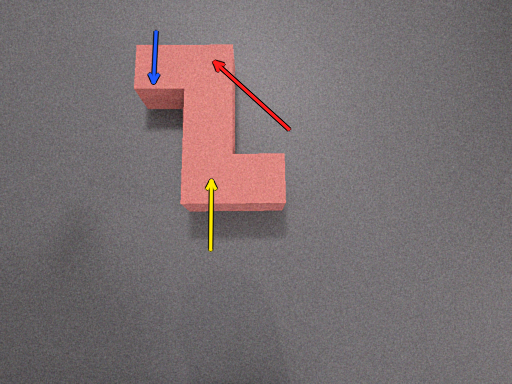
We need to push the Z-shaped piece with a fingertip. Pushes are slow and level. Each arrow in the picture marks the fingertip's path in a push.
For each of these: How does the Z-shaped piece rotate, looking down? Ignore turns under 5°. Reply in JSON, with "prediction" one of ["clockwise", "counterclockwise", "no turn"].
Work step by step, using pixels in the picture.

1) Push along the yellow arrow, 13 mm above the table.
Center of mass: [210, 129]
Path: [210, 249] to [211, 180]
Looking along the push, its line passes 1 mm right of the center of mass.
That leaves almost no lever to turn it.
Answer: {"prediction": "no turn"}
